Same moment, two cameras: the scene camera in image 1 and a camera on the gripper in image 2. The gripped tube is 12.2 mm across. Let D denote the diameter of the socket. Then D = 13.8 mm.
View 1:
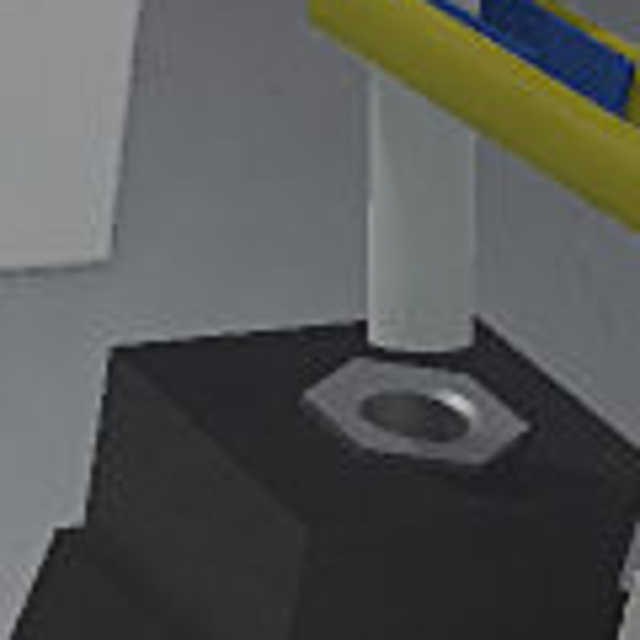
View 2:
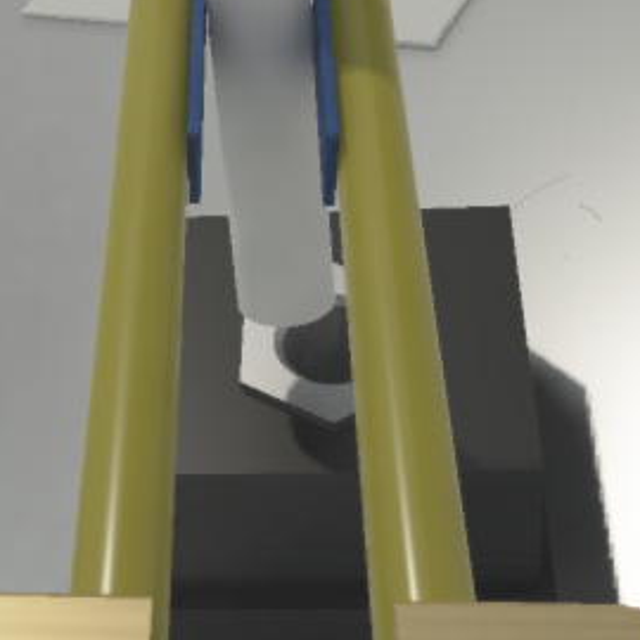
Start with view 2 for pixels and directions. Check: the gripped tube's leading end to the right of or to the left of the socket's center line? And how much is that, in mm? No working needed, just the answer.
left, 5.5 mm
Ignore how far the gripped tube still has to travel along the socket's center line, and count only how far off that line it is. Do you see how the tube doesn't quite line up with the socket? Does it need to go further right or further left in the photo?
It needs to go further right.
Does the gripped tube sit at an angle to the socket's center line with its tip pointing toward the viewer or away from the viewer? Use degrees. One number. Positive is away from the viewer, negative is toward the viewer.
-15.6
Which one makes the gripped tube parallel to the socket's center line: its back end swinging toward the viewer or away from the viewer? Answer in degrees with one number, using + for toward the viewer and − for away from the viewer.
15.6
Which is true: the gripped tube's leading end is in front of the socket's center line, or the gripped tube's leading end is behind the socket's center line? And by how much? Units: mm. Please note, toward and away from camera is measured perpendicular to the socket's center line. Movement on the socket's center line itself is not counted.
in front, 3.9 mm
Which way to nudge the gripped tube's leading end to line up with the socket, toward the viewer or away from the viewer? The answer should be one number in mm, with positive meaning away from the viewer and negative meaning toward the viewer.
3.9
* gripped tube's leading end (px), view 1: (419, 340)
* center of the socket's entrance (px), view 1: (416, 410)
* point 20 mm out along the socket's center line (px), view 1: (446, 262)
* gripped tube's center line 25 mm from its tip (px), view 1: (423, 129)
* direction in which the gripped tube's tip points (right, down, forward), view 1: [-0.06, 0.95, 0.31]
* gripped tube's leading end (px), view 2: (286, 300)
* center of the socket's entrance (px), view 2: (333, 338)
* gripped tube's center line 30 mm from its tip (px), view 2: (266, 82)
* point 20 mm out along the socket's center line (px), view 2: (323, 231)
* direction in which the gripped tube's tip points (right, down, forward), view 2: [0.11, 0.91, 0.40]
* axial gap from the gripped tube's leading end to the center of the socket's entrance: 12.3 mm
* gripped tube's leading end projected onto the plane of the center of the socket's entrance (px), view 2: (294, 364)
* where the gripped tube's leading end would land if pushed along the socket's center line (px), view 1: (401, 431)
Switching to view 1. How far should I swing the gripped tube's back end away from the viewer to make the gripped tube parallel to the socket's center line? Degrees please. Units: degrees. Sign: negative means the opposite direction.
-12.0
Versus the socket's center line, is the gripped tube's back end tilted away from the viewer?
yes
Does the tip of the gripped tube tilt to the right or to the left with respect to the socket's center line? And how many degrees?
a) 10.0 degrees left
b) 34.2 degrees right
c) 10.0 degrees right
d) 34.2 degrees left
c
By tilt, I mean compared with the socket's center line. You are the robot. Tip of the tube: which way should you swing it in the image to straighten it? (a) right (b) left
b
